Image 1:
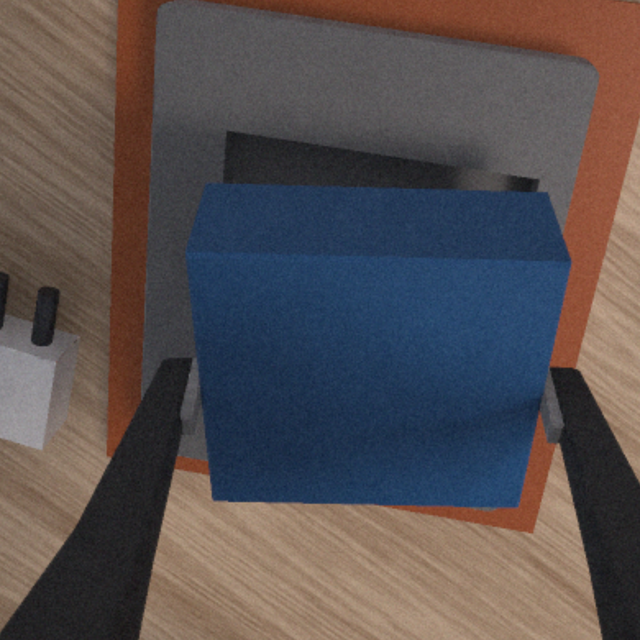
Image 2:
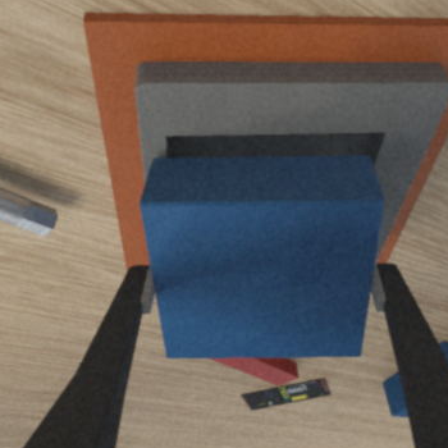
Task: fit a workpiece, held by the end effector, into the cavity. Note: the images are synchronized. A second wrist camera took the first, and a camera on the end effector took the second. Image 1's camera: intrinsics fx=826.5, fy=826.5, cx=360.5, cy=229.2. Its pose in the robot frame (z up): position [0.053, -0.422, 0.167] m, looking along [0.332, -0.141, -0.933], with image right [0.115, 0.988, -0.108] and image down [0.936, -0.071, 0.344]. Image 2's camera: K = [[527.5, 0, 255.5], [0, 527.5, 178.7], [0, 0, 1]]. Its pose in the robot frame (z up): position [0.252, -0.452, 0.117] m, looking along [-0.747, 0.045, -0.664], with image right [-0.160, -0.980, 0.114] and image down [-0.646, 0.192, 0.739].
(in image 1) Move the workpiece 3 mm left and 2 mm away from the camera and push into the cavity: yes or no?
No. Swing the workpiece's back end 9° left and 13° toward the camera, pivoting on its leading end. Twist it 5° clockwise, as seen from its back end. Then make that move, and guide it straight in.
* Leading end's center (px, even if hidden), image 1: [370, 316]
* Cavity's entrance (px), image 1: [360, 296]
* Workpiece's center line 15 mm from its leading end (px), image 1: [371, 371]
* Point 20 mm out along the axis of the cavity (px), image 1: [349, 342]
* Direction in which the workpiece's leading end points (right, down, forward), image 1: [0.00, -0.56, 0.83]
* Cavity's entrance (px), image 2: [267, 205]
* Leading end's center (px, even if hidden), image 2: [262, 237]
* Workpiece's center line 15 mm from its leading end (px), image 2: [262, 273]
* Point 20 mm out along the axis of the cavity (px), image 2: [276, 258]
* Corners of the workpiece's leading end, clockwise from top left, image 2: [156, 158], [366, 156], [348, 302], [177, 304]
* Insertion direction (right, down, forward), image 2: [-0.11, -0.74, 0.66]
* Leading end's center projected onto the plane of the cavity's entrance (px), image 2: [257, 209]
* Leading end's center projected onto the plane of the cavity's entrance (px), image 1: [376, 291]

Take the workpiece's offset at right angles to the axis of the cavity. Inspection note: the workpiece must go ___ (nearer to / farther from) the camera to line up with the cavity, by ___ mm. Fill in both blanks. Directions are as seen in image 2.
Nearer to, 1 mm

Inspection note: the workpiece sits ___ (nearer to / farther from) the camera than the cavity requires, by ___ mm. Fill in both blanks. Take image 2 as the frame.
Farther from, 1 mm
